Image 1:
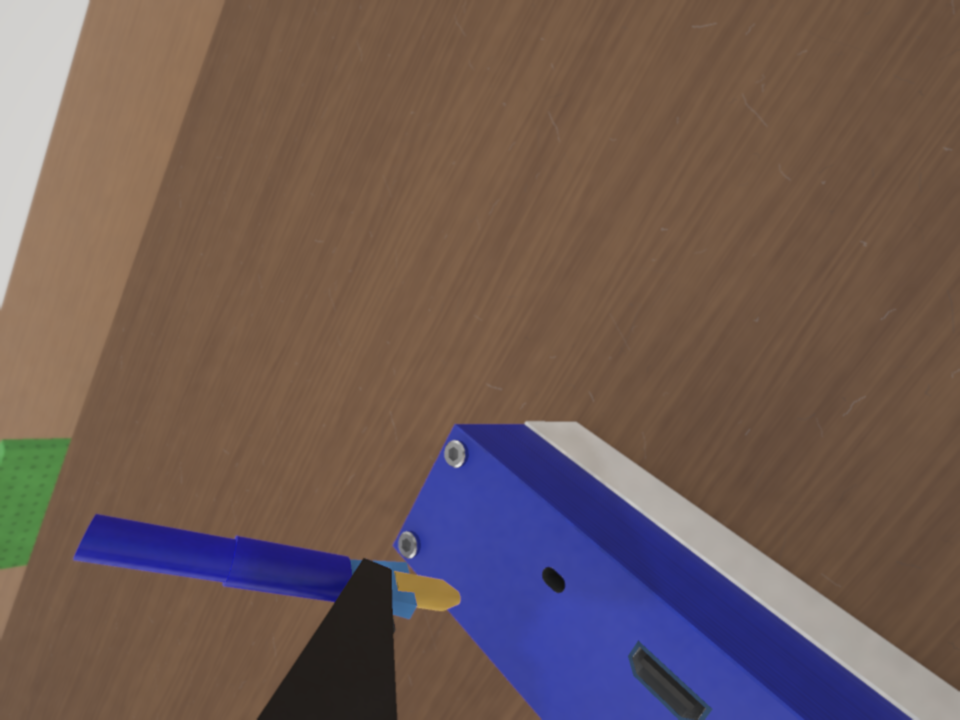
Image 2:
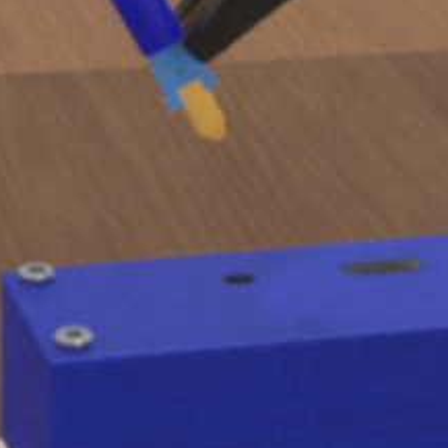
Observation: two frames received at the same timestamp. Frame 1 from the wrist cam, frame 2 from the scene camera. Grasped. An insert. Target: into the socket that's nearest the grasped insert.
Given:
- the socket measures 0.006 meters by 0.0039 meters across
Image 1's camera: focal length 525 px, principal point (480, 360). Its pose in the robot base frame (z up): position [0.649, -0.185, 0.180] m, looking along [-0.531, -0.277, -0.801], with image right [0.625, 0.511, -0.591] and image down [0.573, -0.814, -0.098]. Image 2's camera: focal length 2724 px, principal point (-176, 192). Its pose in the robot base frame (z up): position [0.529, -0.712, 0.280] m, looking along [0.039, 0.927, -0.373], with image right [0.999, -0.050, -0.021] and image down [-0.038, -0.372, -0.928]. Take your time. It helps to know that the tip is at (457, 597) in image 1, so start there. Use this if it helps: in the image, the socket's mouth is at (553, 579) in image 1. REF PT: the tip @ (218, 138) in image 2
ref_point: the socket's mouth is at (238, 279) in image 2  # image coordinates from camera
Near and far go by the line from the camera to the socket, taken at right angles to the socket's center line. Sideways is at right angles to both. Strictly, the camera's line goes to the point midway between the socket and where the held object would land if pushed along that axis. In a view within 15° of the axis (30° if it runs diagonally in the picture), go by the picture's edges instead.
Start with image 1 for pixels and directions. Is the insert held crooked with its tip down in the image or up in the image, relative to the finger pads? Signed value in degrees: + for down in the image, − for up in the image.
1.0
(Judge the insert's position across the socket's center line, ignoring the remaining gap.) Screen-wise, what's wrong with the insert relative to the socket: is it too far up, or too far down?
It's too far up on the screen.
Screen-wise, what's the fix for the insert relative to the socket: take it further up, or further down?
Take it further down on the screen.
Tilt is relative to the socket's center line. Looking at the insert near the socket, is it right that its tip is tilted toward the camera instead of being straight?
Yes
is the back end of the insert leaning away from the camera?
yes
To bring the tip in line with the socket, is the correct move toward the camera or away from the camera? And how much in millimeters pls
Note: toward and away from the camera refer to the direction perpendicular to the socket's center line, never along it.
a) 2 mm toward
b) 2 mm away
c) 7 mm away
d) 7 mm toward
a
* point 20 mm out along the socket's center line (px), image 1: (503, 604)
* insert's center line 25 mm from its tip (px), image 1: (325, 575)
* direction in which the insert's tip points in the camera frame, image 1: [0.84, 0.33, 0.43]
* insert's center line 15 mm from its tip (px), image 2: (180, 73)
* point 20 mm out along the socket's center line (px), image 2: (242, 179)
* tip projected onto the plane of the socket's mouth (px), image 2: (213, 281)
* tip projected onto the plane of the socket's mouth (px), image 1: (536, 564)
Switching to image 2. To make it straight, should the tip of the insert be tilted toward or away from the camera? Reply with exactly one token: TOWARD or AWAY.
TOWARD
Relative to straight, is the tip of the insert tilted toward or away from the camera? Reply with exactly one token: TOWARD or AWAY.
AWAY
